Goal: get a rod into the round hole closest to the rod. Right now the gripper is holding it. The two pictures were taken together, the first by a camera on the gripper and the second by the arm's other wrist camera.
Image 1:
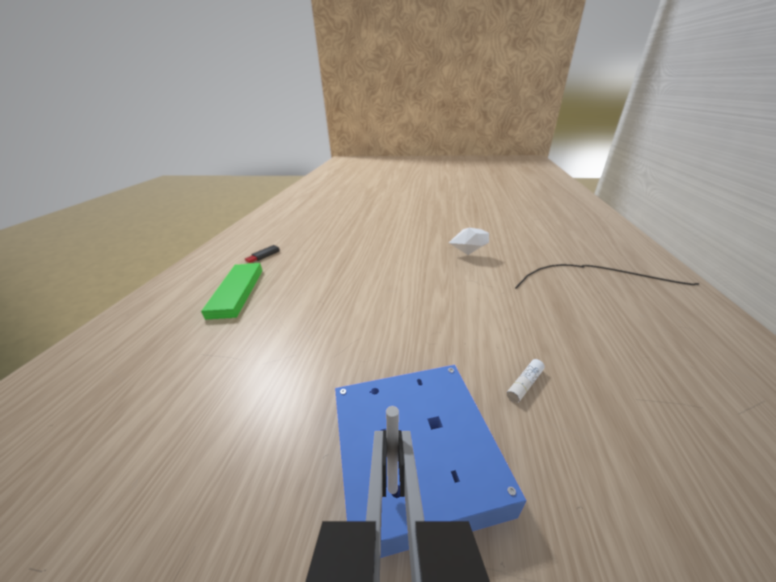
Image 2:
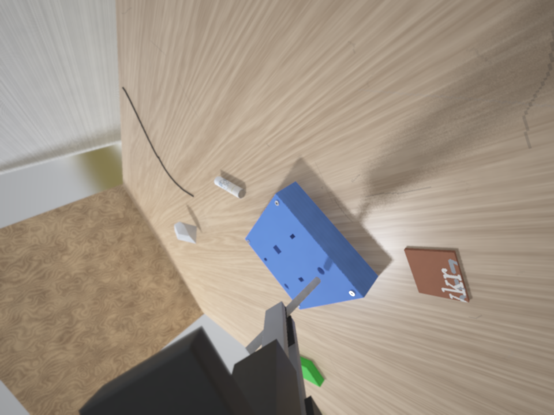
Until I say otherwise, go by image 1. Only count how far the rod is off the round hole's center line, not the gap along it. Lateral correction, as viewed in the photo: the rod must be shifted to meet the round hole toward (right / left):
Right
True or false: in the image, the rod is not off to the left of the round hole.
False
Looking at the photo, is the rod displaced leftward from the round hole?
Yes
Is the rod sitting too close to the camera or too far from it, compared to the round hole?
Too close
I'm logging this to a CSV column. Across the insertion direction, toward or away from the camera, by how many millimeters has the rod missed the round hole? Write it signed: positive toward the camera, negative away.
2
